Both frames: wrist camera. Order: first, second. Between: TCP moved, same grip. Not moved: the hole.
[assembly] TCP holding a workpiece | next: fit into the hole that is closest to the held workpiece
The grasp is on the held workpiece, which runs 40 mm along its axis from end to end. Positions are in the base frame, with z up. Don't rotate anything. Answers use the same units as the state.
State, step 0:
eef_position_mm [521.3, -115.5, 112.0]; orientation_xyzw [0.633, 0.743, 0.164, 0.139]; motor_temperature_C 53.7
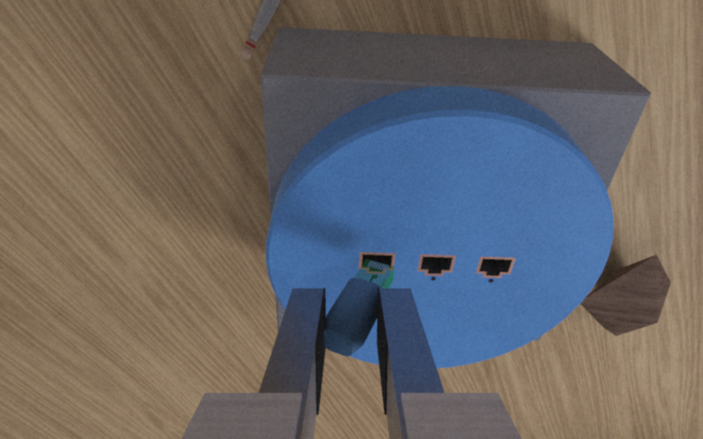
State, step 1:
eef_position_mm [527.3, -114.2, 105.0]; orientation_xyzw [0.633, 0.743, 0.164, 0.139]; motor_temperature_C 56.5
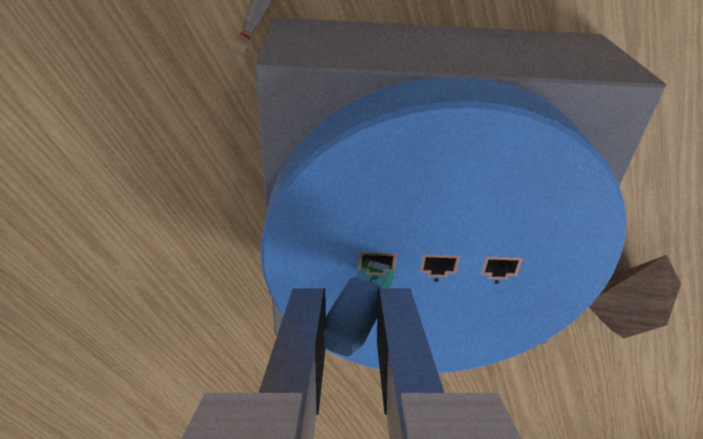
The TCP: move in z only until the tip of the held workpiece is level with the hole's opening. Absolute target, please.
[527.3, -114.2, 102.5]

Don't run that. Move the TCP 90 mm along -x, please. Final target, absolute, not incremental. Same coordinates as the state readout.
[437.3, -114.2, 105.0]
